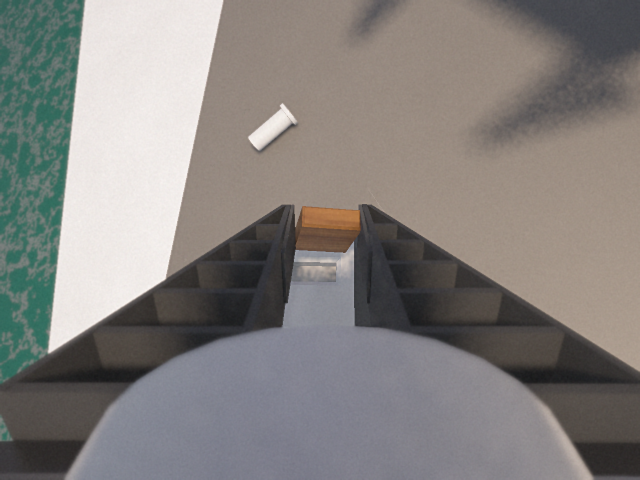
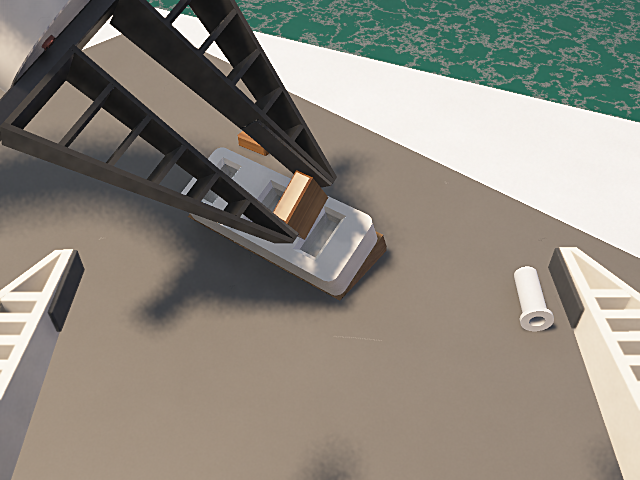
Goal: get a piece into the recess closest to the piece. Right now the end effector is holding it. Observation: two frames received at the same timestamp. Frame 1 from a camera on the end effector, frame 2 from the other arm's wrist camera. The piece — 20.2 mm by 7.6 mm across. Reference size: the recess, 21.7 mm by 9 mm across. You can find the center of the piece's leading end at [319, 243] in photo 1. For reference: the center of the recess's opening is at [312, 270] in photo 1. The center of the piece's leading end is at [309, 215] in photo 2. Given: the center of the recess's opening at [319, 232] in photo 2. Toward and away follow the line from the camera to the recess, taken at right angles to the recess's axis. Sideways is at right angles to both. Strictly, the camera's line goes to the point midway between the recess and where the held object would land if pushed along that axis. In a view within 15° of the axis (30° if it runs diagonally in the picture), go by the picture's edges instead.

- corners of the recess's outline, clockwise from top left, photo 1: [288, 260], [336, 261], [336, 281], [287, 280]
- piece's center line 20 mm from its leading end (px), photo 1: [329, 222]
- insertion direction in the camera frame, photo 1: [0.02, 0.30, 0.95]
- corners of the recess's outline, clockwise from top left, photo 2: [324, 210], [340, 217], [314, 255], [298, 247]
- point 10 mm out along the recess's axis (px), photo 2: [314, 222]
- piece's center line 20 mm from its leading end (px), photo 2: [294, 200]
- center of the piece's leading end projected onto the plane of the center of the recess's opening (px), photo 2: [323, 243]
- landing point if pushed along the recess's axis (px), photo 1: [320, 260]
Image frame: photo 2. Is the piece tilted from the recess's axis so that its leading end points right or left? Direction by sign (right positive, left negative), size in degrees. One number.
7
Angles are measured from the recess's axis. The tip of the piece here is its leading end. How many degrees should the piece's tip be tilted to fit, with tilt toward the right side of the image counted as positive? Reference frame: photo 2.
-7°
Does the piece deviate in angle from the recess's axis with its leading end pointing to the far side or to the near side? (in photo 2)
far side
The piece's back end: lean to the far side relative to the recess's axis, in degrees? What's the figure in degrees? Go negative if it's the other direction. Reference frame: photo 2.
-9
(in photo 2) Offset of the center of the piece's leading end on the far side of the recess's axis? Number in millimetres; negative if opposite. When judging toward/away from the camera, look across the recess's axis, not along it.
-6.2
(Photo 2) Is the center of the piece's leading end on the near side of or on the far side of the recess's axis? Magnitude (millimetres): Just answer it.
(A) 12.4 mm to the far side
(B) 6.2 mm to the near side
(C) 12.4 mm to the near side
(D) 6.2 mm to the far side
B
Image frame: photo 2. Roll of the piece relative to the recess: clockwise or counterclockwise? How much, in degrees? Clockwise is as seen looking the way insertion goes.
counterclockwise, 1°
